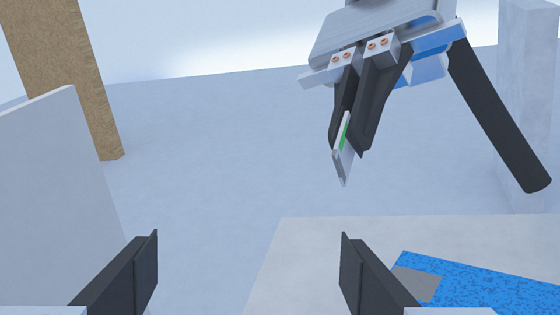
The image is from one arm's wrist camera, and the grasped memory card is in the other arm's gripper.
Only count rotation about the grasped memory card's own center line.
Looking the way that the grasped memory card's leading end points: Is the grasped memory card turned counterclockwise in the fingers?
yes
